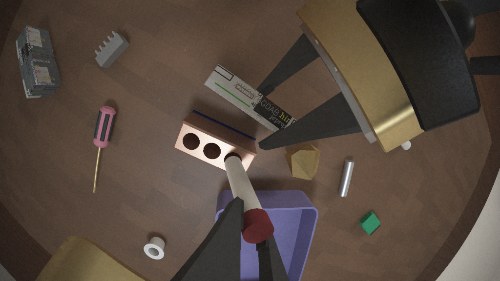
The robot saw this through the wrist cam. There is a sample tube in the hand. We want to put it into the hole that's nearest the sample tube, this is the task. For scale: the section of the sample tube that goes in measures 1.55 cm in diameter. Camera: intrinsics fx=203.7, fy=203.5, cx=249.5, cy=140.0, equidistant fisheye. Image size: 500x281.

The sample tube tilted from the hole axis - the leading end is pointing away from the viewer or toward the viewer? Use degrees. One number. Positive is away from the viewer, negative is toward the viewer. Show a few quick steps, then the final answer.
Leading end at (232, 163)
50 mm back along its center line: (244, 195)
If it were straight, that would be at (230, 192)
The difference has a component of 2.4 px away from the viewer
At about 1.17 px/mm, that's 2.4 / 1.17 = 2.1 mm
Its rear end leans asin(2.1 / 50) = 2° that way, so its leading end points toward the viewer
So: -2
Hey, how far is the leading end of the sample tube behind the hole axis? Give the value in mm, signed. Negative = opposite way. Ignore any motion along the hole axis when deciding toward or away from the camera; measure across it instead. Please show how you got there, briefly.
Leading end at (232, 163), hole at (232, 160)
Gap along the axis ≈ 6.3 mm
Pushed straight in, it lands at (232, 160)
Its miss has a component of 0.2 px toward the viewer
Scale that way ≈ 0.96 px/mm
Offset = 0.2 / 0.96 = 0.2 mm
So: -0.2
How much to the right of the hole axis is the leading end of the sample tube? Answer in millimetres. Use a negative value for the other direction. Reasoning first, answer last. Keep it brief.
Leading end at (232, 163), hole at (232, 160)
Gap along the axis ≈ 6.3 mm
Pushed straight in, it lands at (232, 160)
Its miss has a component of 0.2 px to the right
Scale that way ≈ 1.06 px/mm
Offset = 0.2 / 1.06 = 0.2 mm
So: 0.2
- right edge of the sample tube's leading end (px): (240, 163)
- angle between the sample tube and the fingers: 13°
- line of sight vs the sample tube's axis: 30°
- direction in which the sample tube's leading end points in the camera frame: [-0.24, -0.37, 0.90]
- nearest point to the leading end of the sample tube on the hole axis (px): (232, 163)
